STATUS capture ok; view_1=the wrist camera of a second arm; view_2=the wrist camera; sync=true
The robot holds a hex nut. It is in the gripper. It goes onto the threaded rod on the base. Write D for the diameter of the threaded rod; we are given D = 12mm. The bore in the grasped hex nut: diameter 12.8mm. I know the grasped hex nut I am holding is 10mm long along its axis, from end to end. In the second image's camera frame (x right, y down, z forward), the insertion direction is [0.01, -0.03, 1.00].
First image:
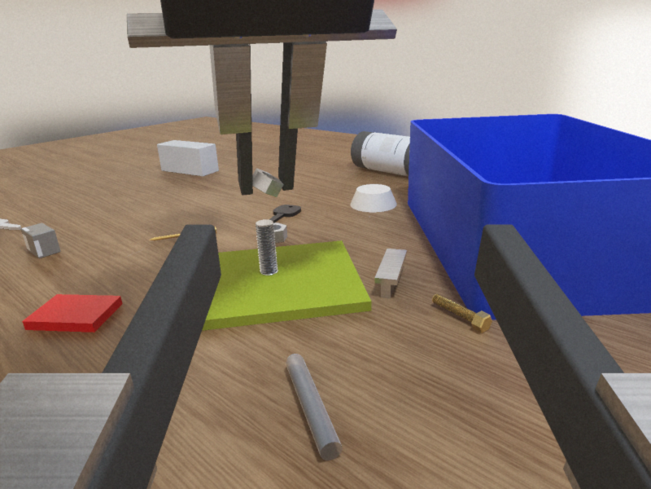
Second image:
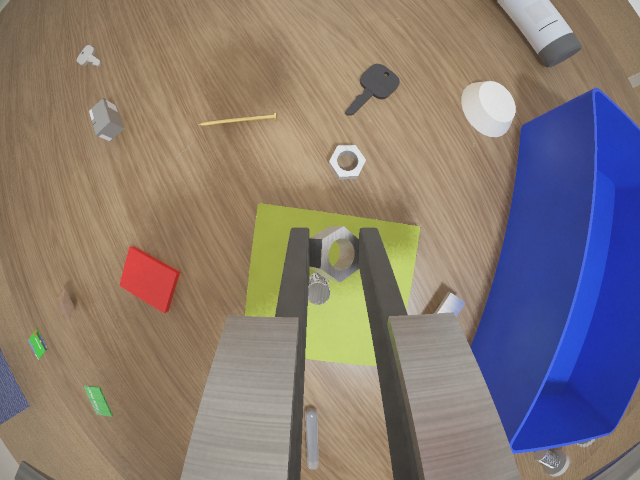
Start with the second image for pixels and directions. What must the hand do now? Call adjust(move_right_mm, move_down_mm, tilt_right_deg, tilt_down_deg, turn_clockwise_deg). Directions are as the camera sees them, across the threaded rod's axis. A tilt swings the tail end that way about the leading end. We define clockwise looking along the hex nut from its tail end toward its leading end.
adjust(-4.3, 21.1, -33, 0, 0)
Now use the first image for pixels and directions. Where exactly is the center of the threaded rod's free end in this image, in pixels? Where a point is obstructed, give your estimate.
[264, 222]
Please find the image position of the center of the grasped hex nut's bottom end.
[263, 189]
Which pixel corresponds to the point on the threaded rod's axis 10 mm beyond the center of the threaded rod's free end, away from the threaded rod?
[262, 207]
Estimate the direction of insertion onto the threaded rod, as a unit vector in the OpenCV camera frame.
[0.04, 0.92, 0.40]
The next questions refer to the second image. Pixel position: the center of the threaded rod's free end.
[317, 293]
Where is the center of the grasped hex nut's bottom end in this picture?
[327, 252]
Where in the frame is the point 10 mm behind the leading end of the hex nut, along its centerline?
[341, 254]
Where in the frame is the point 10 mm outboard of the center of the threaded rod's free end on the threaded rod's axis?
[317, 298]
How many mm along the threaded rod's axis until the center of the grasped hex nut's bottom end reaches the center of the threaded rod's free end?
15.8 mm
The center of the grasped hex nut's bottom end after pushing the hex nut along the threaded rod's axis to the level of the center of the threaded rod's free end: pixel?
[326, 250]
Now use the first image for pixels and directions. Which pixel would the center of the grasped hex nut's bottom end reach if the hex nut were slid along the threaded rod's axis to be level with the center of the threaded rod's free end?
[265, 211]
